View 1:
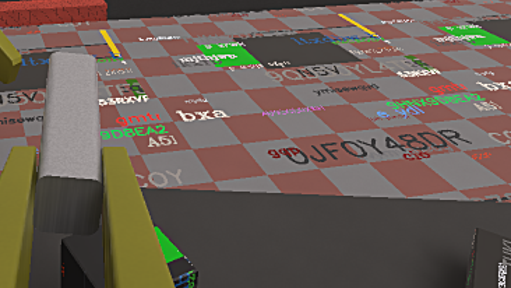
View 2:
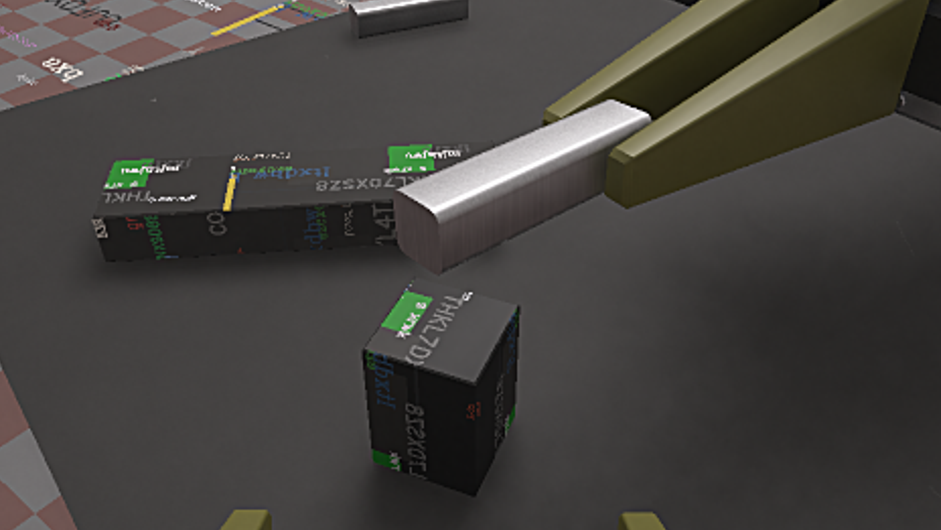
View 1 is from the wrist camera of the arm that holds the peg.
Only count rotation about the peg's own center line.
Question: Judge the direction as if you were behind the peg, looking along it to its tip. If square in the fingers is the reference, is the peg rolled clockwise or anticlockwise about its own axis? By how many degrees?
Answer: 5° clockwise
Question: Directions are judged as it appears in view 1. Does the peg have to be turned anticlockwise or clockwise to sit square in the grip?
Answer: anticlockwise
